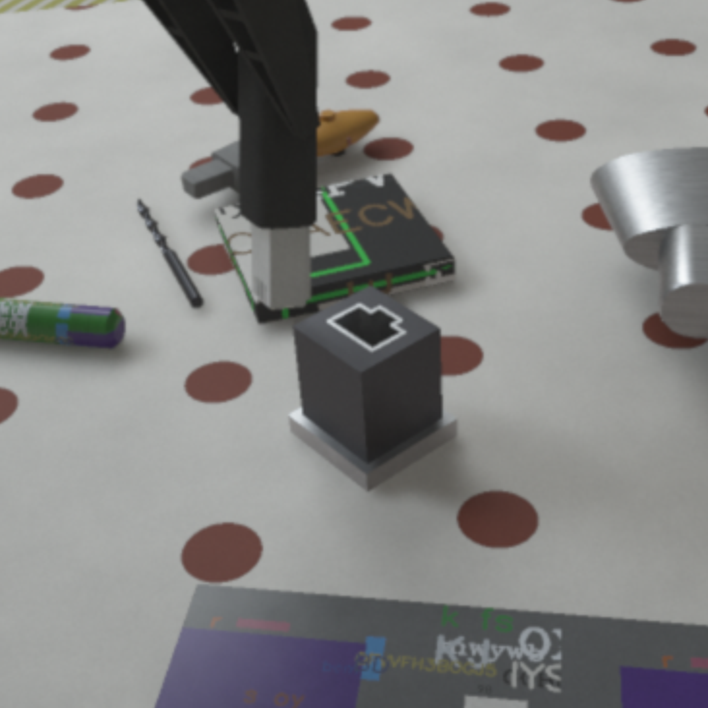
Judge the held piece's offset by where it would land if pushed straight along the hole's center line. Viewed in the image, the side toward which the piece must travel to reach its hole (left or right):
Right
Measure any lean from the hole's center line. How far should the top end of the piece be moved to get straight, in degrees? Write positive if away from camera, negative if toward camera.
-17°
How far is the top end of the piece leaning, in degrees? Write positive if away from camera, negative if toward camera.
+17°
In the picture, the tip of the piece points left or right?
left
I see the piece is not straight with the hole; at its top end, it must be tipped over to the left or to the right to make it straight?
It must be tipped to the left.
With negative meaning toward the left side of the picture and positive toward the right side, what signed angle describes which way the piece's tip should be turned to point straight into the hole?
+5°
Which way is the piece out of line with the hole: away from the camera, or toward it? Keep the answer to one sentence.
It is out of line away from the camera.
